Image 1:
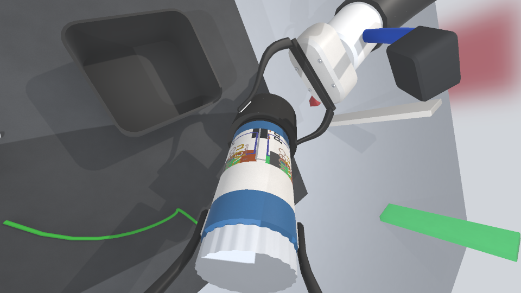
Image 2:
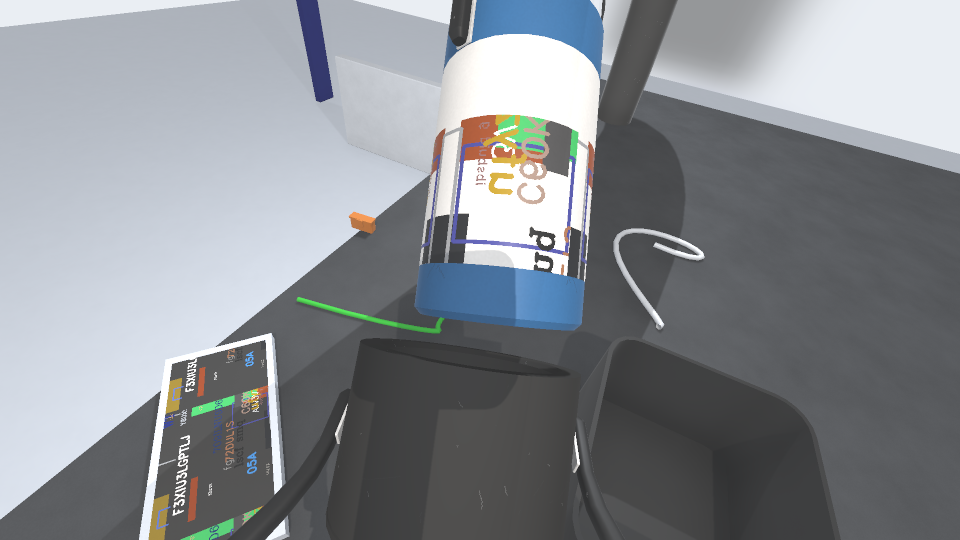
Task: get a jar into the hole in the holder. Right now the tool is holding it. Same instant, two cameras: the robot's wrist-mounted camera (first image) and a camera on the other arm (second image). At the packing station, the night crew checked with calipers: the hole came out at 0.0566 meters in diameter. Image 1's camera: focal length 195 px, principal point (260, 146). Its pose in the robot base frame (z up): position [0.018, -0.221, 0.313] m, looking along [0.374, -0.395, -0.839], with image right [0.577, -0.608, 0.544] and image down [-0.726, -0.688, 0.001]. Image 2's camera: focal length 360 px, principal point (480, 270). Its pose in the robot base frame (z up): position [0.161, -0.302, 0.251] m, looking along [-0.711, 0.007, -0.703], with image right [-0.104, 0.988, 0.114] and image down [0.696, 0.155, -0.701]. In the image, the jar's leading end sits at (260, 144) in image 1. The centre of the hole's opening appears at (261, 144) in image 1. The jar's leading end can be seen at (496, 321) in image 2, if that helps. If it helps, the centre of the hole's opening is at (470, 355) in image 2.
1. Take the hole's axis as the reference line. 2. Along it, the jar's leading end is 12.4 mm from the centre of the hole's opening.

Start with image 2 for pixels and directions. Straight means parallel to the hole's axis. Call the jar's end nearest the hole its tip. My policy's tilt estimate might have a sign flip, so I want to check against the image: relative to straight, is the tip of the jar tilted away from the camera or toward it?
The tip is tilted away from the camera.

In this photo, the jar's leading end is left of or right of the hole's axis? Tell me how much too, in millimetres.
Right, 6.6 mm

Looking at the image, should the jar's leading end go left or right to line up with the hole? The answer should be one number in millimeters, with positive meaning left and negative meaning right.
6.6

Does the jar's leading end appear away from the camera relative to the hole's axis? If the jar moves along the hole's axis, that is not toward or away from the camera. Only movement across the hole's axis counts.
No

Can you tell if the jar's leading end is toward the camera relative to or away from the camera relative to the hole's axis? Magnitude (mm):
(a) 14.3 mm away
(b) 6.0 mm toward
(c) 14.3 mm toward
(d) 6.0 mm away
b
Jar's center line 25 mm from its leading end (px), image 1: (258, 161)
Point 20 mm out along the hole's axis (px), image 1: (258, 156)
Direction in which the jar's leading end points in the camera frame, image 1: [0.07, -0.59, 0.80]
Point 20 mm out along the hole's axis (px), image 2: (480, 296)
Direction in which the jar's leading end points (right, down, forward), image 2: [-0.10, 0.99, -0.10]
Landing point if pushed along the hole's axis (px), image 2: (490, 360)
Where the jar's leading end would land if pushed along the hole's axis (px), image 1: (262, 137)
